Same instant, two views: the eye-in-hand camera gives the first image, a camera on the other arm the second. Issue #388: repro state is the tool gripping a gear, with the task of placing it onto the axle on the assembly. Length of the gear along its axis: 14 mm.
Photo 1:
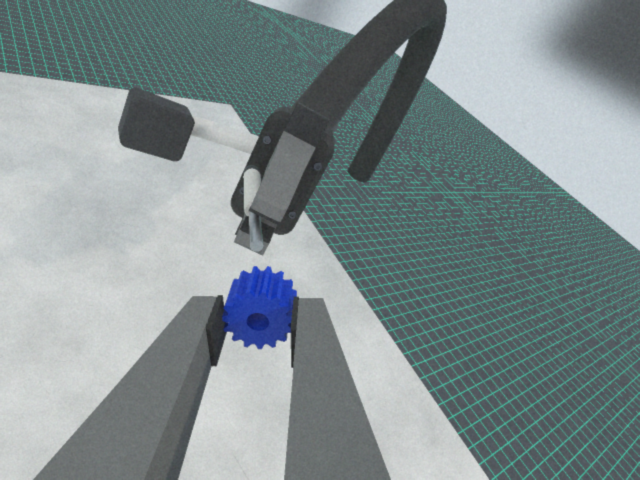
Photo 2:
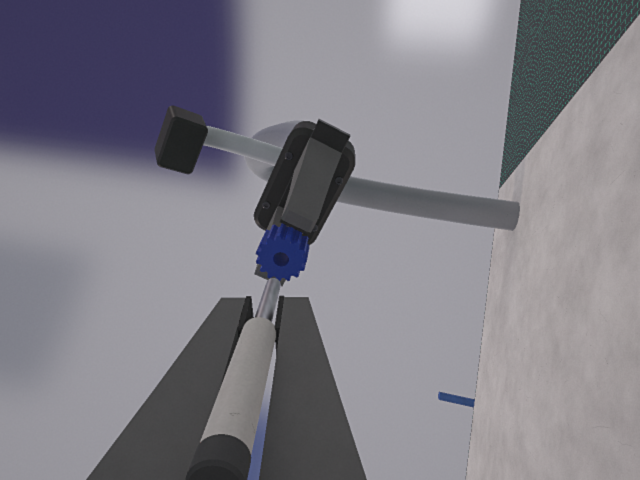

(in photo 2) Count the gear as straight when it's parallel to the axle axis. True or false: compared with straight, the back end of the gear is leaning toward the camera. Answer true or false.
true
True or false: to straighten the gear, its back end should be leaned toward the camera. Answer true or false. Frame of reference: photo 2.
false
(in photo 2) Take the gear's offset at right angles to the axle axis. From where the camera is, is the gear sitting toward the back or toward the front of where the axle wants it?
back
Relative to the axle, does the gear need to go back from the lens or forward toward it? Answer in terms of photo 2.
Forward toward the lens, 1 mm.
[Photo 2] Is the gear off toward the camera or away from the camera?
away from the camera
